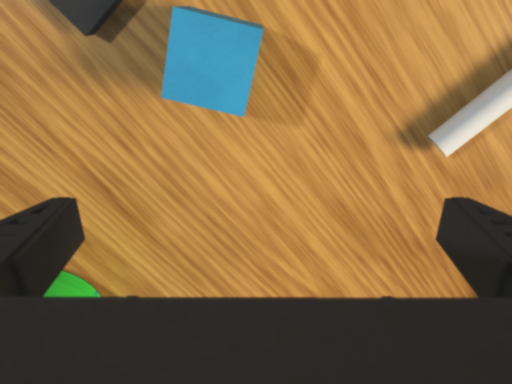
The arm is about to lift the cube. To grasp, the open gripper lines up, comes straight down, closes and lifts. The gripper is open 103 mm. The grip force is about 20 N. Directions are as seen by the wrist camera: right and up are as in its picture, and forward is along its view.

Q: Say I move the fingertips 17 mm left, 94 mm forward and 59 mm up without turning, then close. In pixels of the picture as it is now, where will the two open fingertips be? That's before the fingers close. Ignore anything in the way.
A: [128, 94] and [322, 94]

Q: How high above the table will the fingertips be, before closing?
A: 16 mm

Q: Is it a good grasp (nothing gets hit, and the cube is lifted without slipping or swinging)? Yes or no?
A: Yes

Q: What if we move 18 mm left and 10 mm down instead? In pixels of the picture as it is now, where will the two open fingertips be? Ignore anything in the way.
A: [18, 253] and [376, 253]

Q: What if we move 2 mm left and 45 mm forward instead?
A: [126, 210] and [381, 211]
